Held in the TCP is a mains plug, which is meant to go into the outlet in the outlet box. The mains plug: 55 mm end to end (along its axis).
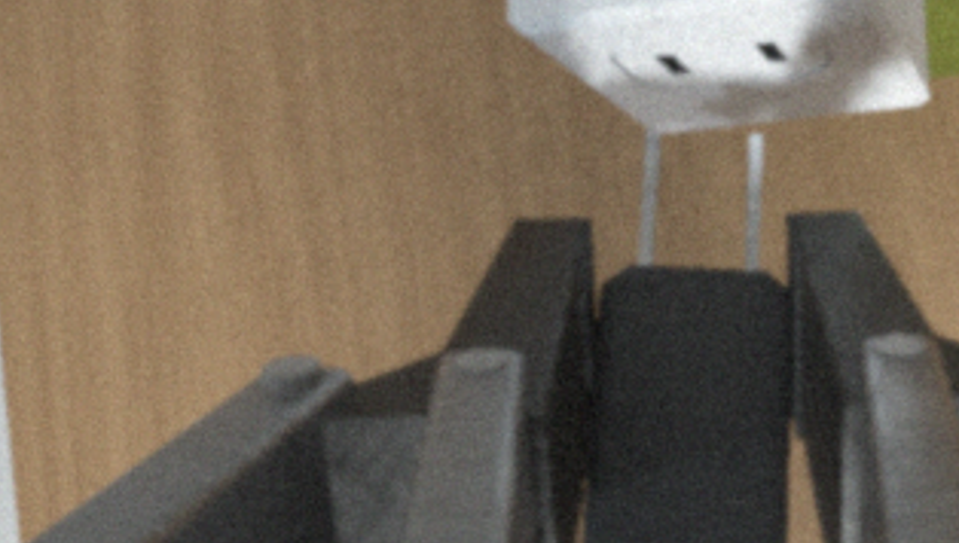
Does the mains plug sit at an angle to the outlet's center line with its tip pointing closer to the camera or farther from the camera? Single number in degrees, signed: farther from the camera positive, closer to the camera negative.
11
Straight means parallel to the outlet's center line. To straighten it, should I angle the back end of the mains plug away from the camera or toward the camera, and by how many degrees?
Away from the camera, 11 degrees
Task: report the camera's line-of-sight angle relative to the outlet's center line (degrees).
71
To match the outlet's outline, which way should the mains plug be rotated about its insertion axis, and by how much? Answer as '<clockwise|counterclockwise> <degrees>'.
counterclockwise 18
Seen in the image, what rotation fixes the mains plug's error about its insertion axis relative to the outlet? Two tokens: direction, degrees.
anticlockwise 18
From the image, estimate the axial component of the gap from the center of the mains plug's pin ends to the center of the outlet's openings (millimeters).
9.4
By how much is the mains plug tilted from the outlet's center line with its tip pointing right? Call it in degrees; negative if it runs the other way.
4
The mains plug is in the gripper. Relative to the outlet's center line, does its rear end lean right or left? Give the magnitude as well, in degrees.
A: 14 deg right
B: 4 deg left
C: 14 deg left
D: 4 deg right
B
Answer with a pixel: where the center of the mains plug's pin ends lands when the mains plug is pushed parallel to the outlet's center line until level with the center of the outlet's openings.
(702, 69)
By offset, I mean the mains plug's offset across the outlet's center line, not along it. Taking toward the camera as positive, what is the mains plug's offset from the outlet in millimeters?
-4.1 mm
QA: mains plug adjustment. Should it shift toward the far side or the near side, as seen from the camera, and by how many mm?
Near side, 4.1 mm
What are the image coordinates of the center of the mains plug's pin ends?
(704, 141)
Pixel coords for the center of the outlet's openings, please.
(722, 58)
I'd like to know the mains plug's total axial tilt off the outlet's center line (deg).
12
